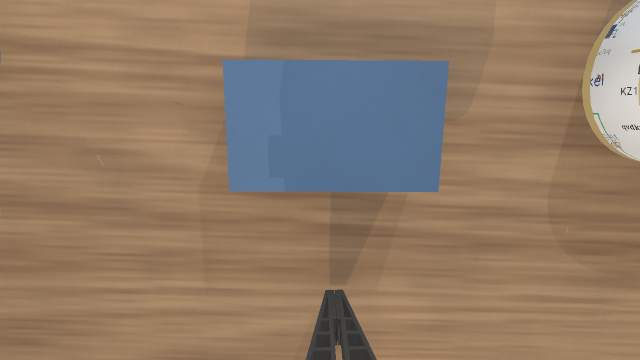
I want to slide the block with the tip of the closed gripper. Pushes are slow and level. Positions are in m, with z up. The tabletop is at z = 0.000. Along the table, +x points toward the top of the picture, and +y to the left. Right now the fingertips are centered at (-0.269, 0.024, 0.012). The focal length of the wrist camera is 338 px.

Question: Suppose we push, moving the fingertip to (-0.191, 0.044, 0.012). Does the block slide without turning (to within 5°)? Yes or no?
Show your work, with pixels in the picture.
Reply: The push goes from (334, 302) to (294, 155).
In the picture, it goes mostly up.
The center of mass is at (333, 126).
The push's line passes left of the center of mass.
Pushing up, left of the center of mass, turns it clockwise.
Answer: No
